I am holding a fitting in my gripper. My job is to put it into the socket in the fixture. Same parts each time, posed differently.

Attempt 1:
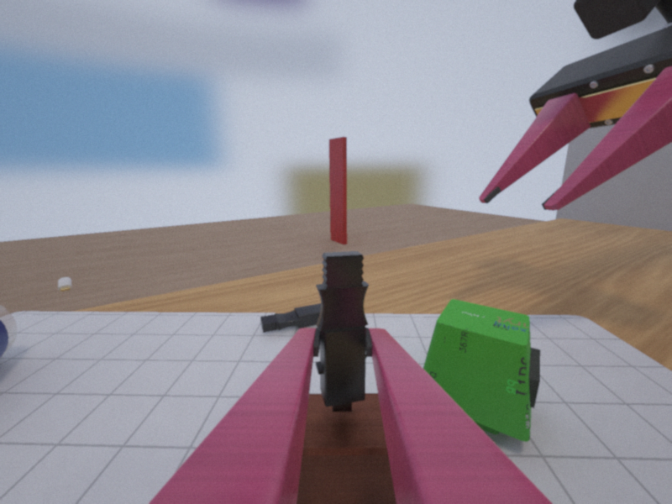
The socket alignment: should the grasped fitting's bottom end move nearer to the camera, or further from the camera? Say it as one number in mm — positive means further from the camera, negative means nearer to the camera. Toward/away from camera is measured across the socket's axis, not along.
1.4
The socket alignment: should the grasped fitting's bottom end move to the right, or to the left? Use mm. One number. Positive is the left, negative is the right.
0.0
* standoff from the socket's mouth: 2.9 mm

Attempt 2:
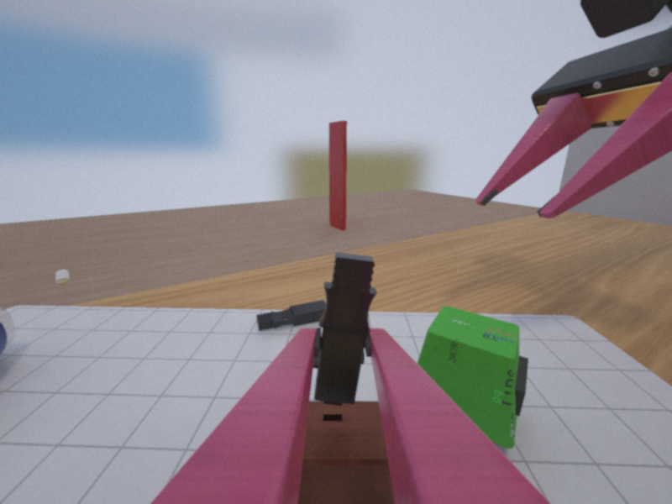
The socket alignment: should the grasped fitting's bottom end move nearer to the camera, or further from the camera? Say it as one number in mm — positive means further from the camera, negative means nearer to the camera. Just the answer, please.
1.3
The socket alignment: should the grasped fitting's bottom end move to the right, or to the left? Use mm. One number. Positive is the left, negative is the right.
0.0
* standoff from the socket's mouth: 9.7 mm

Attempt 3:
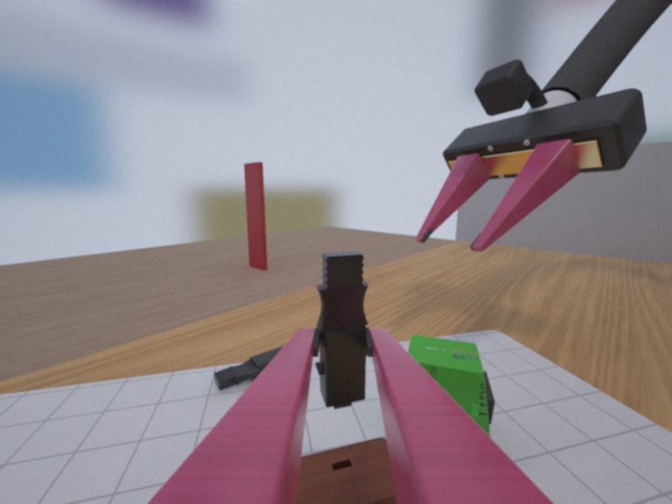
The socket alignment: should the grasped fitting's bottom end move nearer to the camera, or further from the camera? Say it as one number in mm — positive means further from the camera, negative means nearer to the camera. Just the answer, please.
0.0
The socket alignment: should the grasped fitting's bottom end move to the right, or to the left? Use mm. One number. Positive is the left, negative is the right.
0.1
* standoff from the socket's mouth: 29.5 mm

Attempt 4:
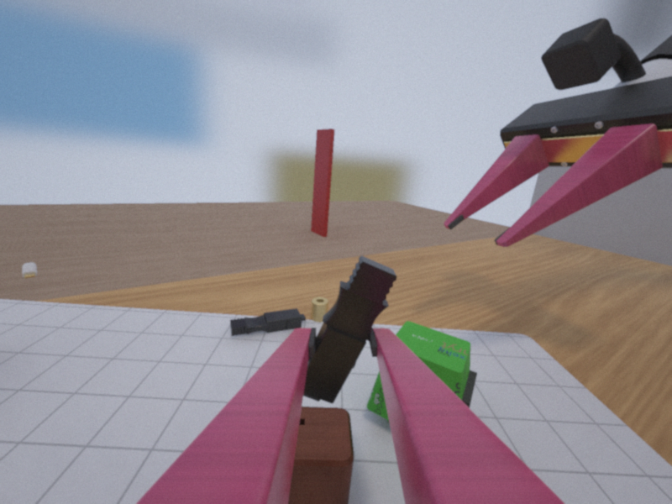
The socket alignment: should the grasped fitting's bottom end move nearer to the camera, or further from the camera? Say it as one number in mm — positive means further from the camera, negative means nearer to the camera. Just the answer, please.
8.5
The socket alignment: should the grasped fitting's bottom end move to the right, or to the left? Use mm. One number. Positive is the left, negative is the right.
6.2
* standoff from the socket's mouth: 23.0 mm

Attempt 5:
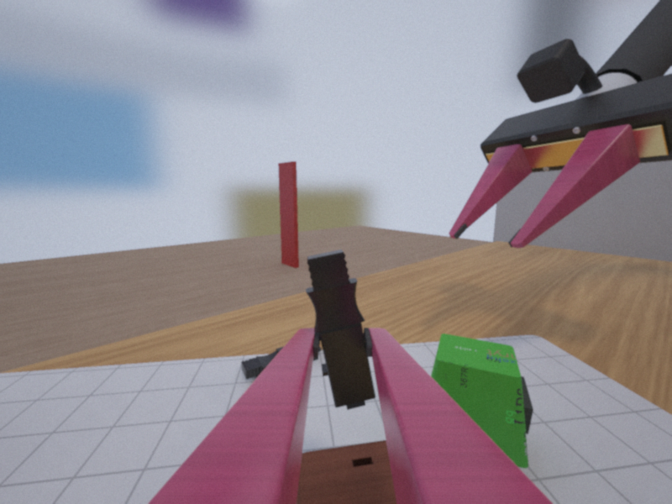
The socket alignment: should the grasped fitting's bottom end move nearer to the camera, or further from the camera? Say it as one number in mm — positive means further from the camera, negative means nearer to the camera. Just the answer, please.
-2.7
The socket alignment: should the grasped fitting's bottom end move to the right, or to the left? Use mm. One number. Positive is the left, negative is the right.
-3.2
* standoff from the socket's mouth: 24.6 mm

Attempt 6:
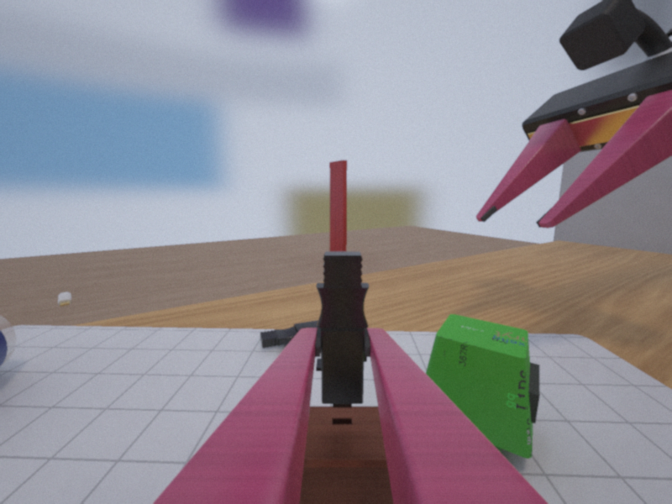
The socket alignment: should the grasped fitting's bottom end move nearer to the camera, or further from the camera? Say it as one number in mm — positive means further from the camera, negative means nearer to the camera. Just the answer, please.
0.0
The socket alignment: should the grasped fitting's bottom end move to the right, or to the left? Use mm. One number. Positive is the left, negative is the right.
0.0
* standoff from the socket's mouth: 7.6 mm

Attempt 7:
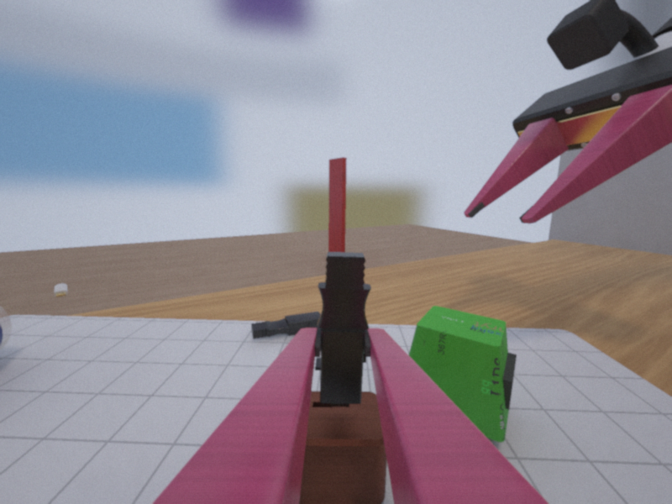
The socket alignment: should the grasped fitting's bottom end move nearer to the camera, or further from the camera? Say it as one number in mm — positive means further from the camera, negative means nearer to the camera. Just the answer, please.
5.7
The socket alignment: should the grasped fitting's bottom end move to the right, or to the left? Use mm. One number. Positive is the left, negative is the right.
7.6
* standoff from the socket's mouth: 4.5 mm

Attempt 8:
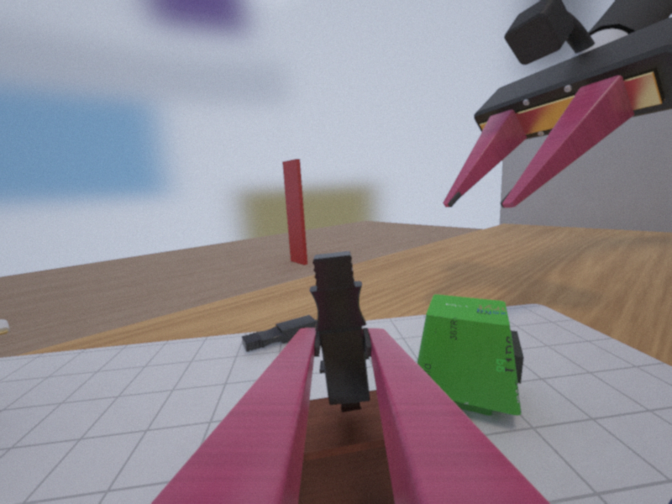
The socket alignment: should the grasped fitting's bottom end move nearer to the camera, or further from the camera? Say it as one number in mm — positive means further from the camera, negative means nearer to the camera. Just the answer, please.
1.6
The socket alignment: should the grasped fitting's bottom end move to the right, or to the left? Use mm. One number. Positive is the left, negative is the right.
-0.2
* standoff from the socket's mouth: 3.1 mm
